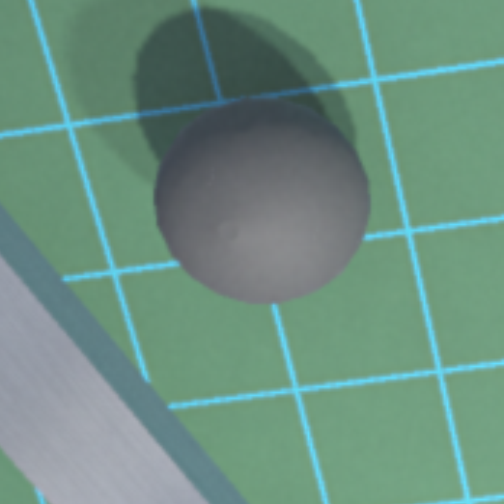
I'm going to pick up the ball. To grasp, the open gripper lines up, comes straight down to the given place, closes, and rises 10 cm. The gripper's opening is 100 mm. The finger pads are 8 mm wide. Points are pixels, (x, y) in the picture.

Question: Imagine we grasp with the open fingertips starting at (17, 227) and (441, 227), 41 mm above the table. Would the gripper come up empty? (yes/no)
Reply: yes
